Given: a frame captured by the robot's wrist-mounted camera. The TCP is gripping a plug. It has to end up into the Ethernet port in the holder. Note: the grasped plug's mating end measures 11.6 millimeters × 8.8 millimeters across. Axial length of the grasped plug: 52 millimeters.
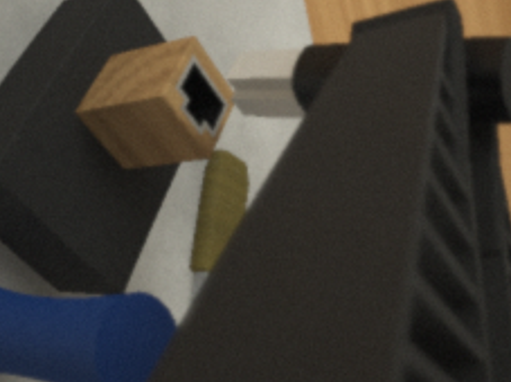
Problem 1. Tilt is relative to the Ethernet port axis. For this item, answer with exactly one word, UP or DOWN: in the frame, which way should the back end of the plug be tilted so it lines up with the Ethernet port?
UP
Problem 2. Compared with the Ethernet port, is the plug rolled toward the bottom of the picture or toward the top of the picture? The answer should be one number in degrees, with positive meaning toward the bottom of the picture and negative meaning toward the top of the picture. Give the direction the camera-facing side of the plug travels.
6
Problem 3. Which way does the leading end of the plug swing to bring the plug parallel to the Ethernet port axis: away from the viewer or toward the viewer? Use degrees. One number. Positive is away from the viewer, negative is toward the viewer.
-5
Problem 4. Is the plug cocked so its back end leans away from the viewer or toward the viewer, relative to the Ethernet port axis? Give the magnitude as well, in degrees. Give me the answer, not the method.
5° toward
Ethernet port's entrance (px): (203, 96)
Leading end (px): (247, 84)
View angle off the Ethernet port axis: 52°
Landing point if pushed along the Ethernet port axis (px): (202, 93)
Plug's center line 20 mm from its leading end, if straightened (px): (340, 68)
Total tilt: 9°
